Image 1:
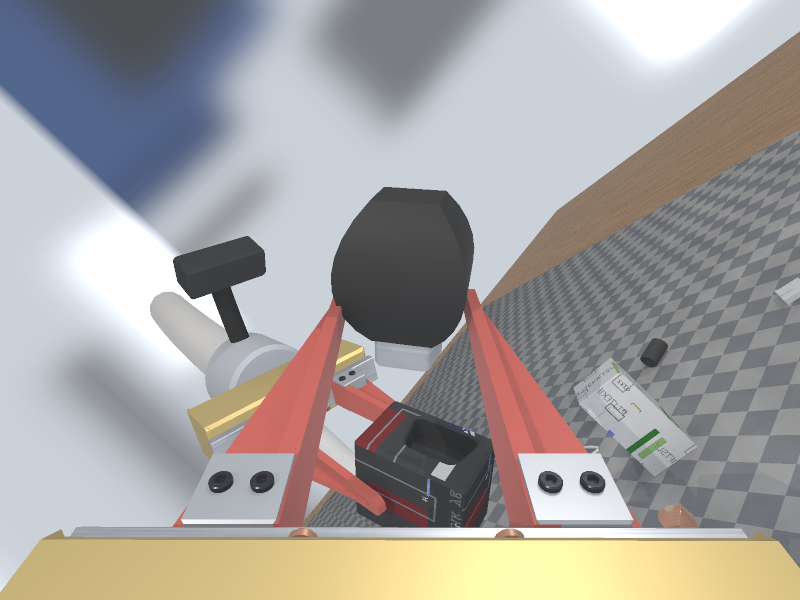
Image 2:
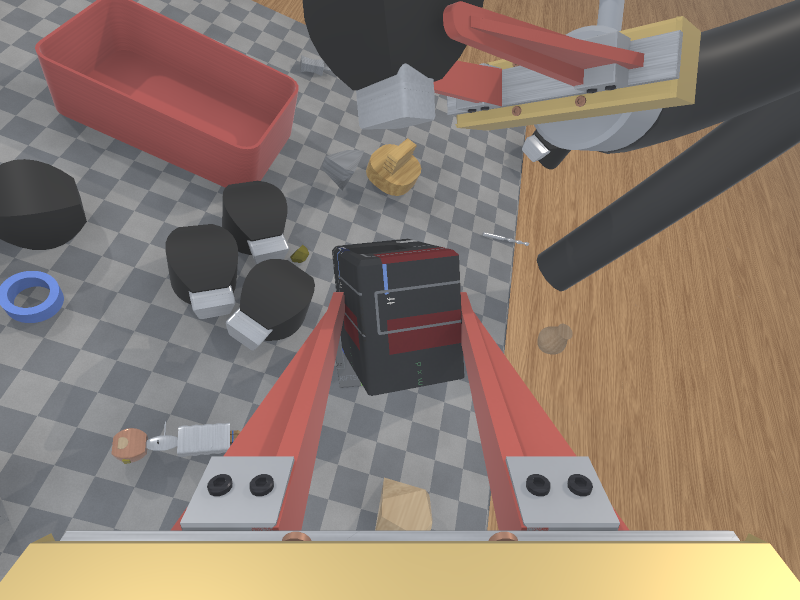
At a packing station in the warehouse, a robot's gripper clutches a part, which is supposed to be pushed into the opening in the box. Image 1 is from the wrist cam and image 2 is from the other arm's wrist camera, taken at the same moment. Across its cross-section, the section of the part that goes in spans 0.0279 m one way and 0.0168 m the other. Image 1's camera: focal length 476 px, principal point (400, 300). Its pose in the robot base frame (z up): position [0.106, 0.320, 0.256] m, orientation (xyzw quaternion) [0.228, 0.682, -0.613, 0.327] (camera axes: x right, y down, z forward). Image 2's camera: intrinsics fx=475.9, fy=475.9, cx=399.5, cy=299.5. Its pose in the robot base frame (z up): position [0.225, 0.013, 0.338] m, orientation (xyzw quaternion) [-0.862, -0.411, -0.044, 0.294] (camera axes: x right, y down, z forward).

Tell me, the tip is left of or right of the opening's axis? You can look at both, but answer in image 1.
left
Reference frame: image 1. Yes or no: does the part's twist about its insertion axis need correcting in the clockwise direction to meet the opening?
Yes
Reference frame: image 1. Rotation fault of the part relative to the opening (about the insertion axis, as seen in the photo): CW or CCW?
CCW
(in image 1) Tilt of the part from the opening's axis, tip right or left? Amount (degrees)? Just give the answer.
0.0°
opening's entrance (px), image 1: (438, 440)
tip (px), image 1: (405, 357)
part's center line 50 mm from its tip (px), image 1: (408, 241)
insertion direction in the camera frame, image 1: [-0.02, 0.90, 0.44]
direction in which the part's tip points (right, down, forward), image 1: [-0.02, 0.90, 0.44]
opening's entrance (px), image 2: (378, 247)
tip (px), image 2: (399, 124)
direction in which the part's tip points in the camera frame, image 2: [0.07, 0.97, 0.22]
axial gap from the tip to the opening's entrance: 43.0 mm
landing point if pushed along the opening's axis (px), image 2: (407, 248)
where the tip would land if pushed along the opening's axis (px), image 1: (403, 438)
